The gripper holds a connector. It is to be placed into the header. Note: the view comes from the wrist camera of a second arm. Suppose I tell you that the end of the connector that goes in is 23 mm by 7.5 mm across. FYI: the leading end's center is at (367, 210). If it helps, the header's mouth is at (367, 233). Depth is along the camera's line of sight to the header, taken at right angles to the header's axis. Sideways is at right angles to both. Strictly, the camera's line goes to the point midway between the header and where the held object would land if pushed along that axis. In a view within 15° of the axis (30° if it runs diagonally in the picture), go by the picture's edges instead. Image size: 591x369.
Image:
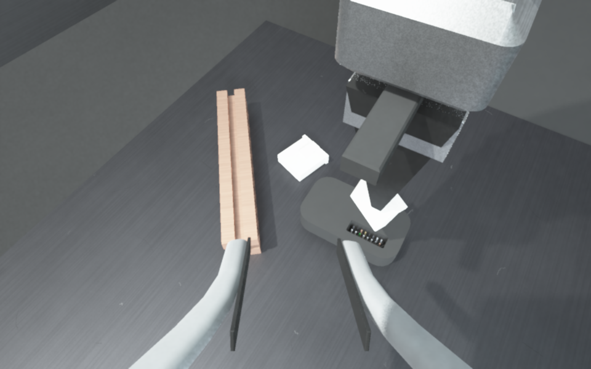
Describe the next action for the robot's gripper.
Swing the connector's back end 11° to the left, pivoting on its leading end. Twist it 28° anticlockwise, as seen from its back end. Shift the connector 3.7 mm to the right and 0.7 mm nearer to the camera. Then push it straight in.
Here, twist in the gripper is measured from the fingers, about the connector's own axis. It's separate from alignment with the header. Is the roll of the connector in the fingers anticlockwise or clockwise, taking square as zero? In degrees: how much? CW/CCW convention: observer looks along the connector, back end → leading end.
28° clockwise
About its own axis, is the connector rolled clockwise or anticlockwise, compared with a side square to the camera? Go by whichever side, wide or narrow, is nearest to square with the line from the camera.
Clockwise
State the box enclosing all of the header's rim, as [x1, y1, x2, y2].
[345, 219, 388, 248]
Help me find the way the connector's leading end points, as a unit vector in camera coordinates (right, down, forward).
[-0.15, 0.45, 0.88]
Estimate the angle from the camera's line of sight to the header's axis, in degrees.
27
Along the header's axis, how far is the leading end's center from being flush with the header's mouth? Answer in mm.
24.7 mm
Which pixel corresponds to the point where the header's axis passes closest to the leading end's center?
(374, 213)
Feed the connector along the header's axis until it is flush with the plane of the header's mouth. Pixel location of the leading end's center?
(361, 230)
